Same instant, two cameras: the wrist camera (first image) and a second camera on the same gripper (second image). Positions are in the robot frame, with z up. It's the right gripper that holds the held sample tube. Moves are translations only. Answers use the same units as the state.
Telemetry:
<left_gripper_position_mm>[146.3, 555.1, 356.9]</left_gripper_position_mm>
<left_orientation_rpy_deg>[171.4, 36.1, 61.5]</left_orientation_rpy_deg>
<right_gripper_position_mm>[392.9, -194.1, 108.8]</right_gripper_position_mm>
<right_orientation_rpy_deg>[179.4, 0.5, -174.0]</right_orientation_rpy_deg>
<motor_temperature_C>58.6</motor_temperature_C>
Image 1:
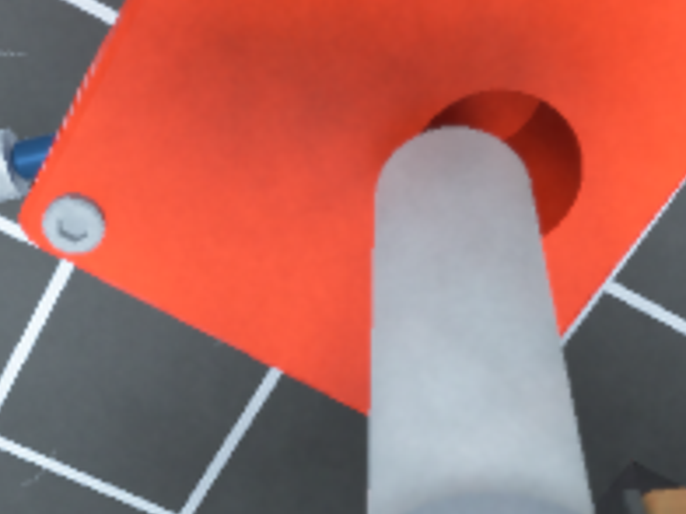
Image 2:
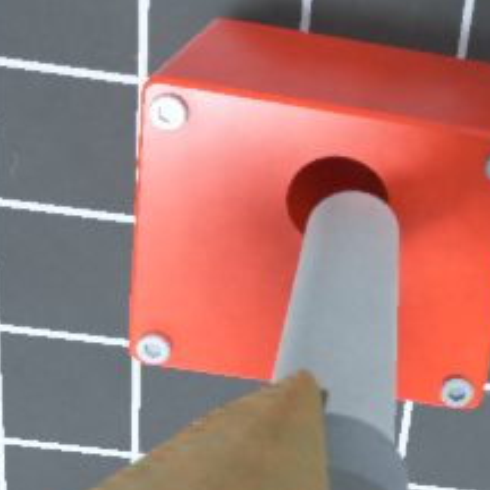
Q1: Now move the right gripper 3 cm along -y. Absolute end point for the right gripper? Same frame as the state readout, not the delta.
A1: [392.9, -224.1, 108.8]
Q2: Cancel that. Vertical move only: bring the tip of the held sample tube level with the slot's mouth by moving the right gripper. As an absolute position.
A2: [392.9, -194.1, 105.8]
